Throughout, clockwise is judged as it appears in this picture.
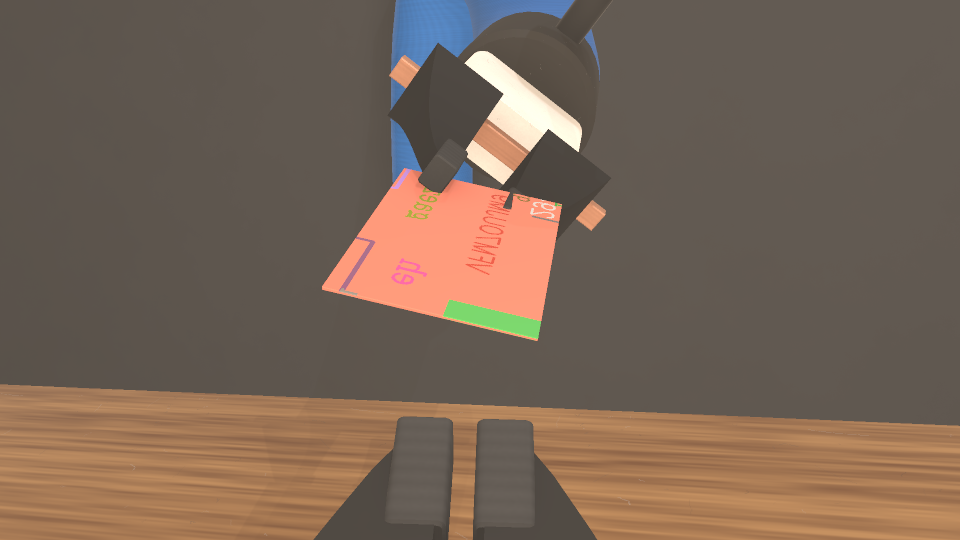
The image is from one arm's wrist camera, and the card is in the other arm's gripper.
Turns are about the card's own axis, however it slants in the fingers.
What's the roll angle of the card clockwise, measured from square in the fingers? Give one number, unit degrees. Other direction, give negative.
-25.5
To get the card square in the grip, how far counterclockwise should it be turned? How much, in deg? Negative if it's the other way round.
-25.5
